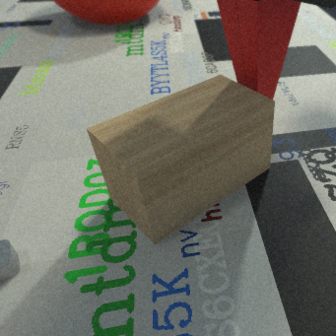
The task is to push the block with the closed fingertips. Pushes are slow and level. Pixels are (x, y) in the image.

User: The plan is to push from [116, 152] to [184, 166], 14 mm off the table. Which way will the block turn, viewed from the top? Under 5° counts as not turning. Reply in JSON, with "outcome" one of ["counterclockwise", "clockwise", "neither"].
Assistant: {"outcome": "counterclockwise"}
